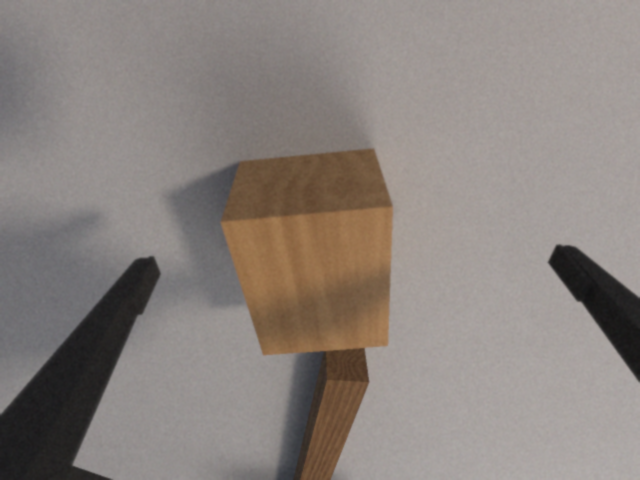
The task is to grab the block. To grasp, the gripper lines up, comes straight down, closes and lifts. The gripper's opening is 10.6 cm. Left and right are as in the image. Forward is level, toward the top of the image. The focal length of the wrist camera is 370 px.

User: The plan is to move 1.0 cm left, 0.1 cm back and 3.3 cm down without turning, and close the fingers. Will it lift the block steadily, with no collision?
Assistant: Yes
